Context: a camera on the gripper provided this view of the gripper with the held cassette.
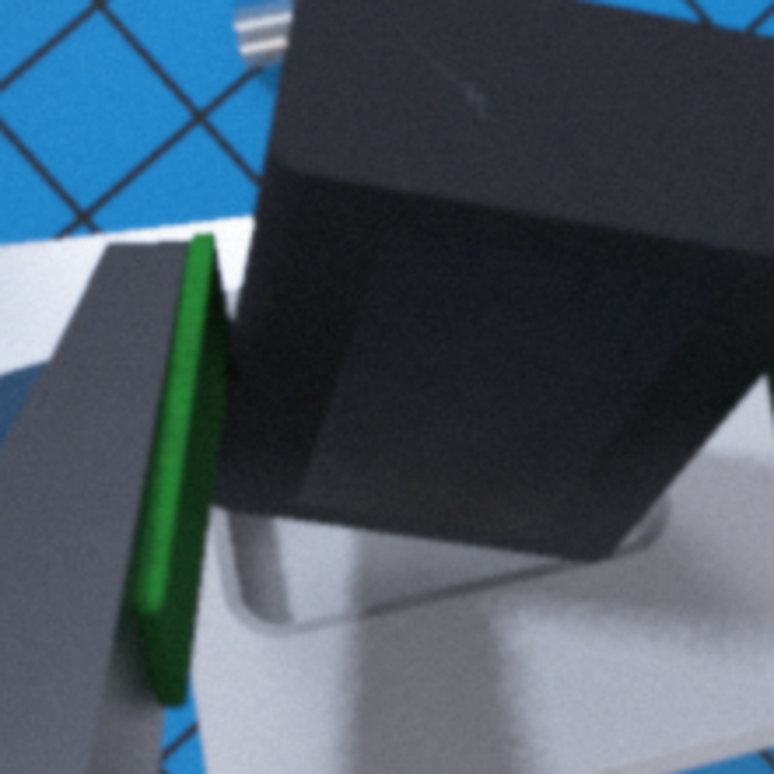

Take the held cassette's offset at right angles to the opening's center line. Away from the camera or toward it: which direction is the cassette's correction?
Away from the camera.
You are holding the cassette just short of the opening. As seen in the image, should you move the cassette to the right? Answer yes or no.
Yes
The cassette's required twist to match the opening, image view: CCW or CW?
CCW
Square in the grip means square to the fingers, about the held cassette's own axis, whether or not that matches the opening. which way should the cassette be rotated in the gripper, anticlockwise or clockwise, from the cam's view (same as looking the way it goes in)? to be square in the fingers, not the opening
anticlockwise
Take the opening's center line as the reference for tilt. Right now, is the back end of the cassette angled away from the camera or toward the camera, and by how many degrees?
Away from the camera, 2 degrees
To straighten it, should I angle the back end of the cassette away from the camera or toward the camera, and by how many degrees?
Toward the camera, 2 degrees
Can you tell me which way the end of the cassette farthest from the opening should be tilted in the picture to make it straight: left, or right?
Left
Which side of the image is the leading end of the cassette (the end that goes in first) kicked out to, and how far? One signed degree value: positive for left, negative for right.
7°
